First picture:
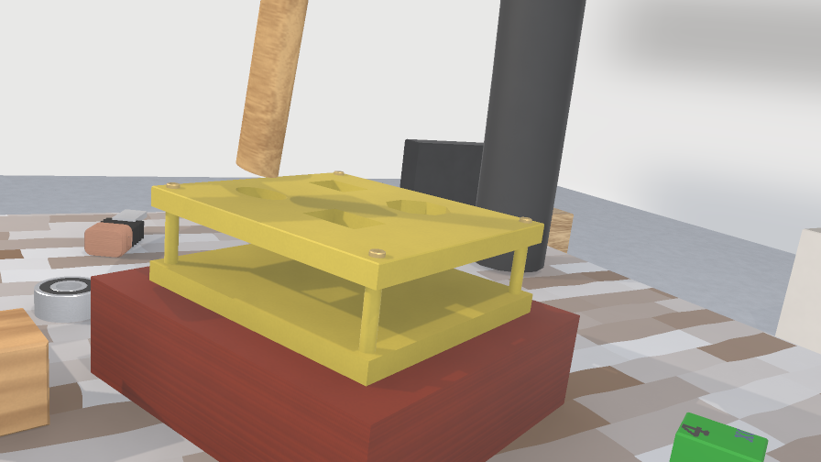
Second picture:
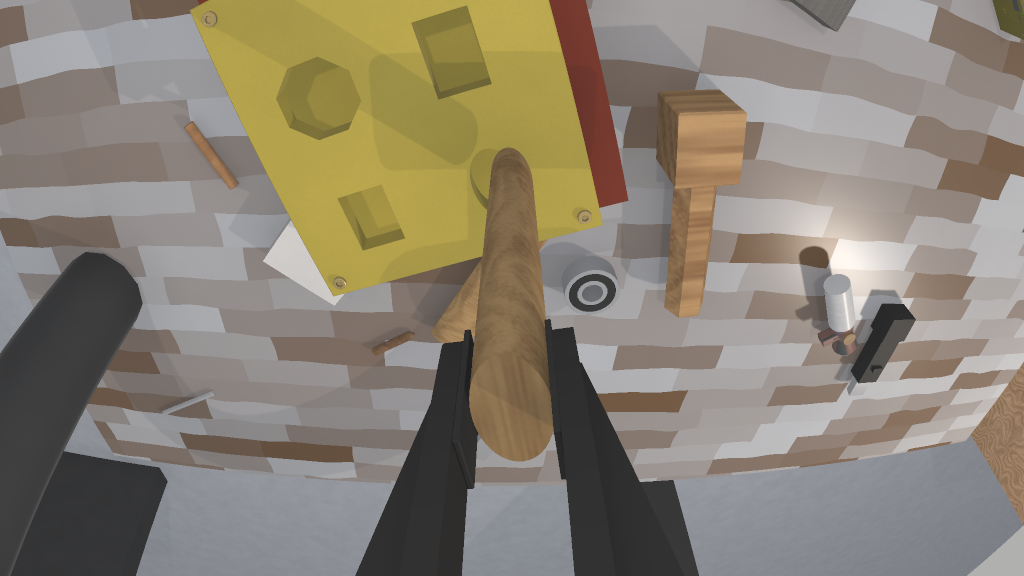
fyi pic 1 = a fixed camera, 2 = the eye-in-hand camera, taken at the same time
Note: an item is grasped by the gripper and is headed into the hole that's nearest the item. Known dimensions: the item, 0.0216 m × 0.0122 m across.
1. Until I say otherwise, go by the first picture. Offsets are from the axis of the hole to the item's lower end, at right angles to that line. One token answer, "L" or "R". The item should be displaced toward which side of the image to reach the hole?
R
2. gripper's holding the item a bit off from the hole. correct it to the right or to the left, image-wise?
to the right
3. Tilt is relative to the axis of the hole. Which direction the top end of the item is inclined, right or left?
It is inclined to the right.
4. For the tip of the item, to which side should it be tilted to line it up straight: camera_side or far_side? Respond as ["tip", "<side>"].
["tip", "camera_side"]
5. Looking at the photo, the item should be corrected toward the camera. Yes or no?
No
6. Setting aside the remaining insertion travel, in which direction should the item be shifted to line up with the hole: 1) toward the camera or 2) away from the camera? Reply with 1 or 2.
2
